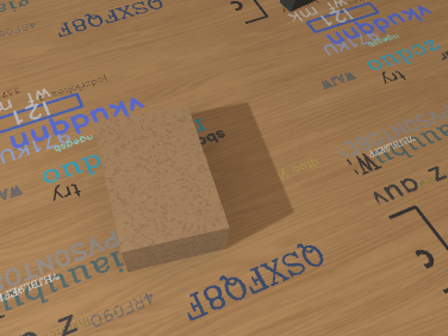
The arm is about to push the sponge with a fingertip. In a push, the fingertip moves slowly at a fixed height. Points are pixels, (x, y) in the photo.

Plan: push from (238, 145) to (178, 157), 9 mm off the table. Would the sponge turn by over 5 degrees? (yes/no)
yes
